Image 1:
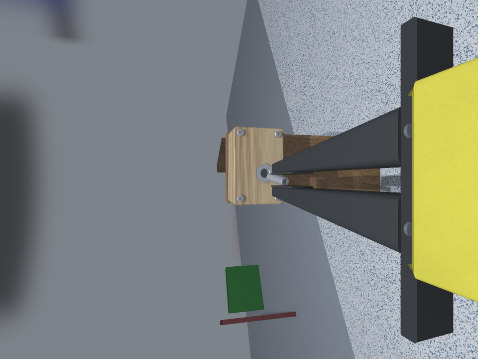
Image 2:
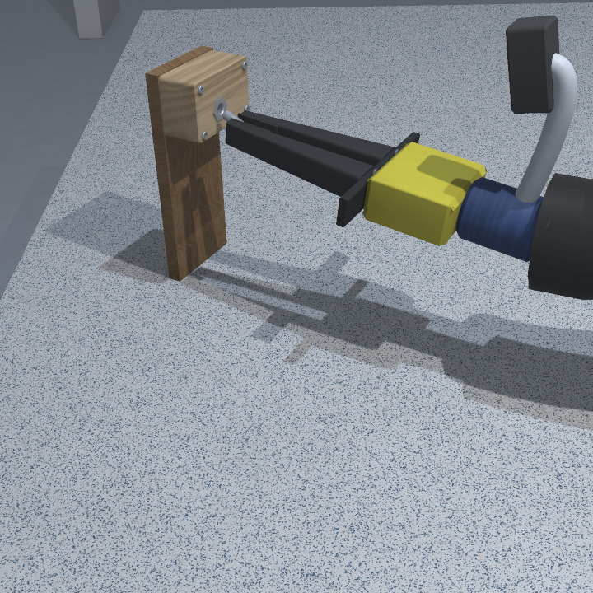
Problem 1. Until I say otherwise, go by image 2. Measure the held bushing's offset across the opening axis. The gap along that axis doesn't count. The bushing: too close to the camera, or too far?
Too close
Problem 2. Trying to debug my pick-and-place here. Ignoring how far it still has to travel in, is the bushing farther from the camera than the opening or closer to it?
Closer
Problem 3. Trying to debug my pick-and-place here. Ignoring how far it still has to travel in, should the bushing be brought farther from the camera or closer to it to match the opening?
Farther
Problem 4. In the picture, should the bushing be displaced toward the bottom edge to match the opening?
No
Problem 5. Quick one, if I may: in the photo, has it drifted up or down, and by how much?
Down, 3 mm
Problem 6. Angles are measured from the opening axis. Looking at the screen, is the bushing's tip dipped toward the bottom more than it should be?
No
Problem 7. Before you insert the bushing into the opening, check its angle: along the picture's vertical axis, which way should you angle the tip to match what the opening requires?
Down
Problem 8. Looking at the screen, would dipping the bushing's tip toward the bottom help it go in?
Yes
